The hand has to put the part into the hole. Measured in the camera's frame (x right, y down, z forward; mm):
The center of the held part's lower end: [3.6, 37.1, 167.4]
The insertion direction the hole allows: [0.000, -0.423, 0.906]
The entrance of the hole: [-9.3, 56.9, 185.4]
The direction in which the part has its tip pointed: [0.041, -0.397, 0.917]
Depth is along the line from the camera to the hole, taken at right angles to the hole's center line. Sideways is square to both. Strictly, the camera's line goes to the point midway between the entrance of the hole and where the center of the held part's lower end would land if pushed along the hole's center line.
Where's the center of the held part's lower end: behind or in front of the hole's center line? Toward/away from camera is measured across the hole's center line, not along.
in front
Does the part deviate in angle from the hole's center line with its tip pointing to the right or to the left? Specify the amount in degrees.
right, 2 degrees
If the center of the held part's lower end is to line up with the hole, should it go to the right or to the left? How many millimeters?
left, 12.2 mm
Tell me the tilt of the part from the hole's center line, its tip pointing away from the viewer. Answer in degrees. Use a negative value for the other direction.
+2
